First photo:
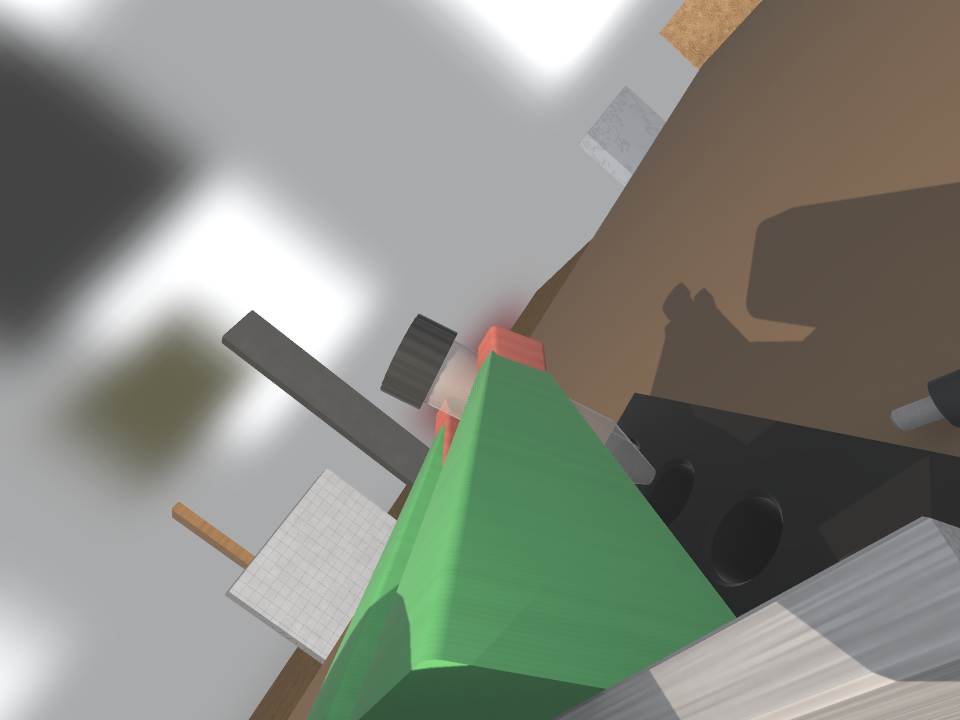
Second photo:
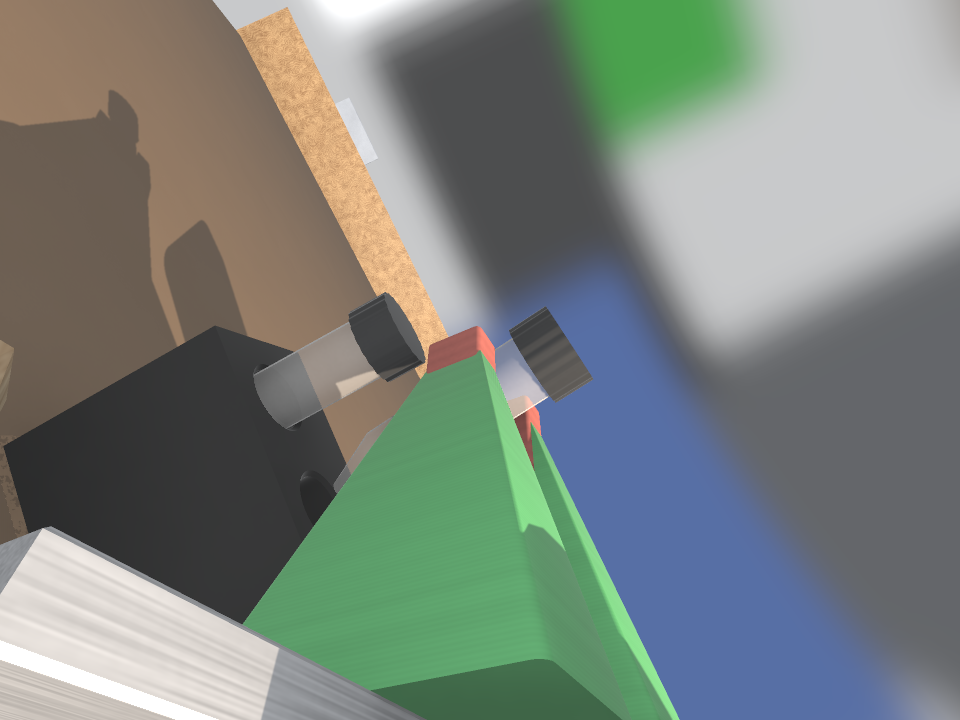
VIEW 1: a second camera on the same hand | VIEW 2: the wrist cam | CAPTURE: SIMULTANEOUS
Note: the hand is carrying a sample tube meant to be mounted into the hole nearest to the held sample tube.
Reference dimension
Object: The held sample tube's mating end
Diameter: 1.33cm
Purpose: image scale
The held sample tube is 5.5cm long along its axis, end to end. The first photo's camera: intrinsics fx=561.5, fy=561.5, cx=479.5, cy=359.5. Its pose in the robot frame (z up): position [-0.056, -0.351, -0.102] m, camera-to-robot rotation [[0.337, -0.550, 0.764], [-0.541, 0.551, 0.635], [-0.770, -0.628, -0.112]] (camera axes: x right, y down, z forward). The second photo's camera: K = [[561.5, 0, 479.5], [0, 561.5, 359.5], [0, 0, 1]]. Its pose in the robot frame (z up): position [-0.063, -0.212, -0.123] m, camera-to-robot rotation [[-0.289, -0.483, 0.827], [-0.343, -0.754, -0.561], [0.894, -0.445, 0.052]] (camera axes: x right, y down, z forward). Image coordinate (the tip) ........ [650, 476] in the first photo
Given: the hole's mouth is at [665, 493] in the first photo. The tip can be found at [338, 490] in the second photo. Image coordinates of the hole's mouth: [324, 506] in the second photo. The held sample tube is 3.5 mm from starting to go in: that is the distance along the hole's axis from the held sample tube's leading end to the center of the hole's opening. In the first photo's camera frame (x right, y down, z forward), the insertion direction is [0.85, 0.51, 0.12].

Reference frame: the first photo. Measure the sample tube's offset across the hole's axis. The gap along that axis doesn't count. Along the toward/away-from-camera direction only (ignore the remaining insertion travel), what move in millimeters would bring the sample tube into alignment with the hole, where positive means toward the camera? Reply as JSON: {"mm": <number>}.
{"mm": 2}
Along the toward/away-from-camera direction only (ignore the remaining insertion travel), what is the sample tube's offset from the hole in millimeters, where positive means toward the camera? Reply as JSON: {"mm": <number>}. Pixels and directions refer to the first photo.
{"mm": -2}
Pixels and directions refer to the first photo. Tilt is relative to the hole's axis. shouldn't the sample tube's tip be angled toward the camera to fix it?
no
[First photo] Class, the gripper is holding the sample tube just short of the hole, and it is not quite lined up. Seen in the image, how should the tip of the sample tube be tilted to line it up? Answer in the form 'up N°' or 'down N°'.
down 4°
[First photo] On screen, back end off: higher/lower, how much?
Lower, 4°
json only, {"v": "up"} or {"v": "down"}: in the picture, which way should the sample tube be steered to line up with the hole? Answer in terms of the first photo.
{"v": "down"}
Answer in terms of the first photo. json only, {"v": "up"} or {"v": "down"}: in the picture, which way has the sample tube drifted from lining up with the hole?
{"v": "up"}
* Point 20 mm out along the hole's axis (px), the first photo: [580, 443]
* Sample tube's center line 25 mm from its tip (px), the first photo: [538, 421]
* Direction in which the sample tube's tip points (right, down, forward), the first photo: [0.89, 0.45, 0.05]
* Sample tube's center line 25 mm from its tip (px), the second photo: [439, 425]
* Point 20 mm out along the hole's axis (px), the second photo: [410, 460]
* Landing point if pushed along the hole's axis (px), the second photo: [324, 497]
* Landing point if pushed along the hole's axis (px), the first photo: [665, 485]
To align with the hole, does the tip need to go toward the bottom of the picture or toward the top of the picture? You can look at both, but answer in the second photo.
Down
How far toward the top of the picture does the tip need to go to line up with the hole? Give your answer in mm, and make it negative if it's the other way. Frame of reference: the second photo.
-1
